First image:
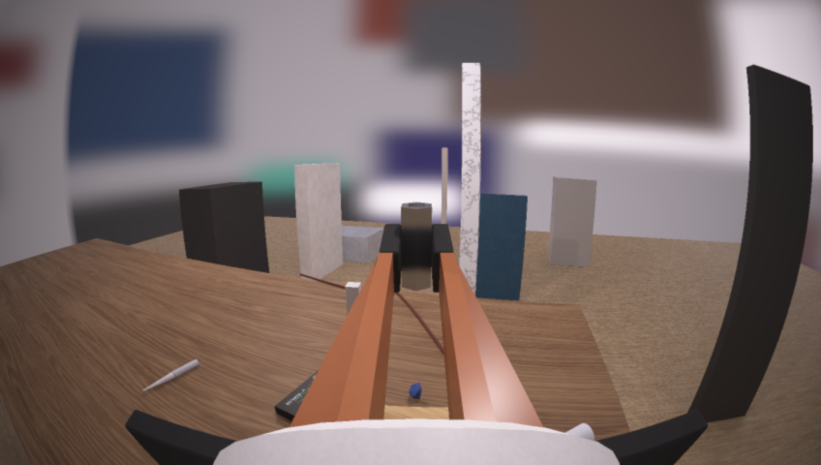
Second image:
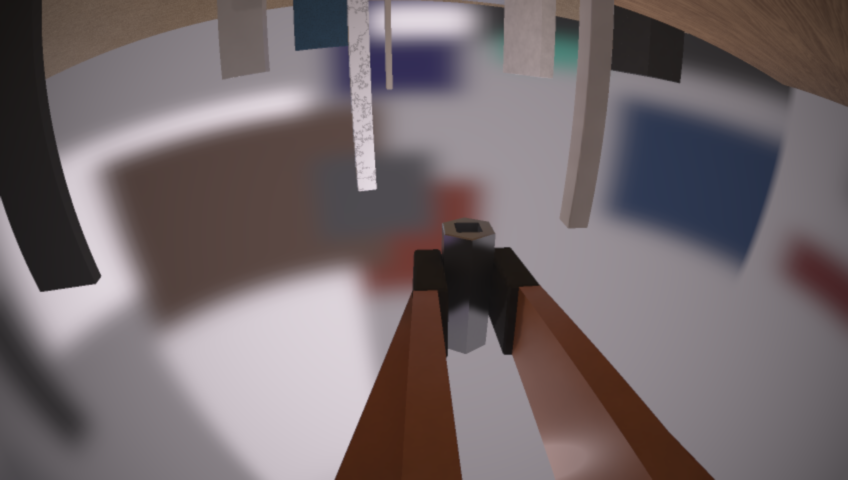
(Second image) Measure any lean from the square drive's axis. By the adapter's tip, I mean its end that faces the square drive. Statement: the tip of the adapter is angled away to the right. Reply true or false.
false
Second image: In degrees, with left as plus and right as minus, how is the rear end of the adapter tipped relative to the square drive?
-2°
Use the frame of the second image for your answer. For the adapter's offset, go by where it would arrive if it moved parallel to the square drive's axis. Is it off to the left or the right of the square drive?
left
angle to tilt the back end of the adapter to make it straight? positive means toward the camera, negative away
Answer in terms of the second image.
-4°
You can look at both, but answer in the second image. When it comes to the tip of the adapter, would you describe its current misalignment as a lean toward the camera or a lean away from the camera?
Away
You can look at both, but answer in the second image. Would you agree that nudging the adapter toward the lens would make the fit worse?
Yes
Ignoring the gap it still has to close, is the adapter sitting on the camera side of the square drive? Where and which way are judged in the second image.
Yes
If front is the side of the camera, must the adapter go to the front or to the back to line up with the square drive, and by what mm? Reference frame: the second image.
To the back, 10 mm.
